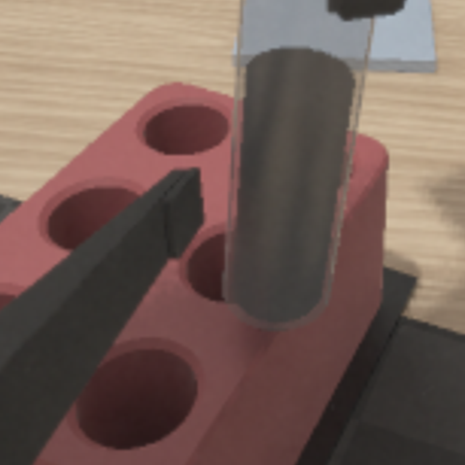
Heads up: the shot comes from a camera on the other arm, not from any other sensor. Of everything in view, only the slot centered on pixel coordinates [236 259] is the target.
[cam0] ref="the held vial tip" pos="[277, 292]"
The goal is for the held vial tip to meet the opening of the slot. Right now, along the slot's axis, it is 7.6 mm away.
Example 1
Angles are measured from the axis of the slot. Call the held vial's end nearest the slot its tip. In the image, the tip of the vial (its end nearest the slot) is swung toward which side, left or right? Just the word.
left
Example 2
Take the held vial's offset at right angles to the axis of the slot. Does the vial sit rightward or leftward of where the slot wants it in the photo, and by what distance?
Rightward, 9.7 mm
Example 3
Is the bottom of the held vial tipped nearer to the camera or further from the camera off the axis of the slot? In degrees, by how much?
nearer, 1°
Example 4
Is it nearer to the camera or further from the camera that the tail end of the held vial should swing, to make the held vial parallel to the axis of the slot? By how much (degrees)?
nearer, 1°
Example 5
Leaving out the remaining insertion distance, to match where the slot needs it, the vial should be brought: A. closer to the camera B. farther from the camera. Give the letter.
B
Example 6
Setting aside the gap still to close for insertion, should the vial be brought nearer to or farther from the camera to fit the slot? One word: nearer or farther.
farther
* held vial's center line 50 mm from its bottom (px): [294, 140]
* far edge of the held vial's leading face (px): [273, 257]
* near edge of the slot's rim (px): [239, 297]
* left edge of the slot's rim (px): [185, 266]
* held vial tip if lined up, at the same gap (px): [234, 240]
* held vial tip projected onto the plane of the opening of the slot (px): [278, 311]
